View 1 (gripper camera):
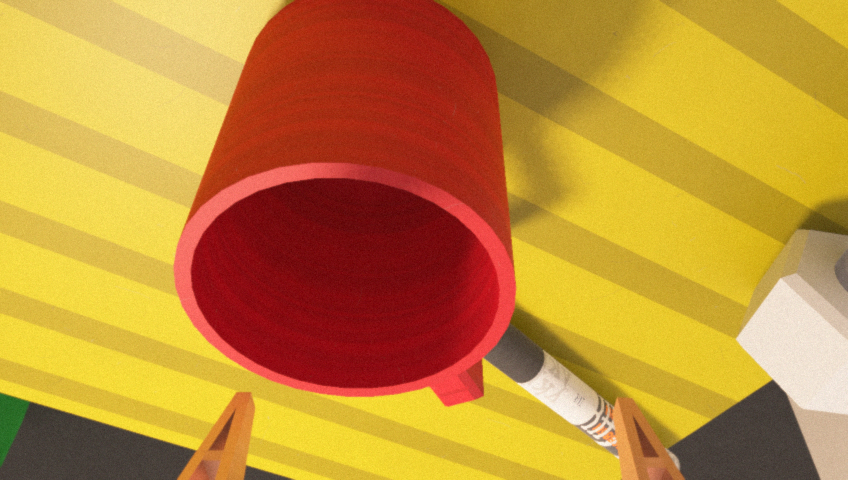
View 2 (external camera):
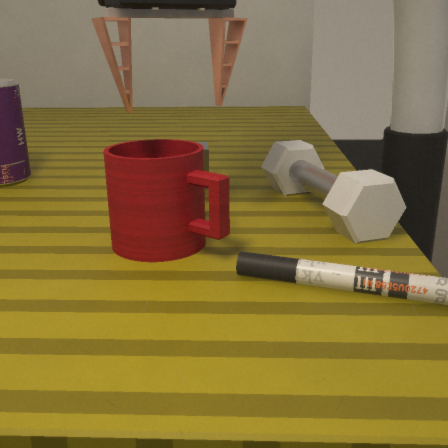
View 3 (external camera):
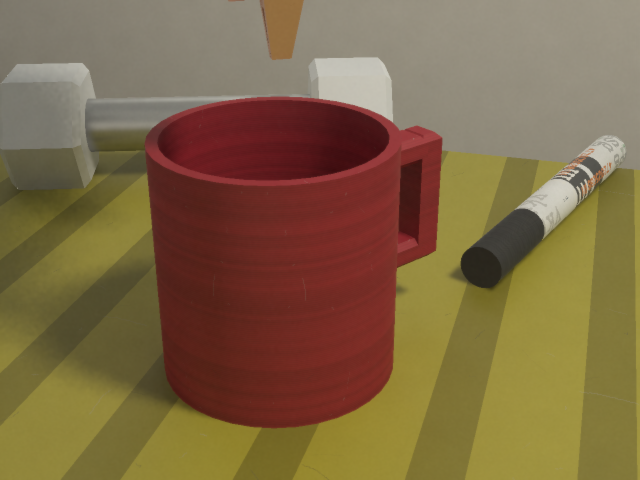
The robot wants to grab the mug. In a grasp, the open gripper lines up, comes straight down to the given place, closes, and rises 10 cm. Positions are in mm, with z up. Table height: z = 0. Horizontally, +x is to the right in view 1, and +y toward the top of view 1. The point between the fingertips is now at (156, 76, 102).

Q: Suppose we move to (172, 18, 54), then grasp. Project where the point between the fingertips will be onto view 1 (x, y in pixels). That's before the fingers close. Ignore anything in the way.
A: (487, 380)

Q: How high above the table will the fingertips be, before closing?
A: 54 mm

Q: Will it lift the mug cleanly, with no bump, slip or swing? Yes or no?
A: No
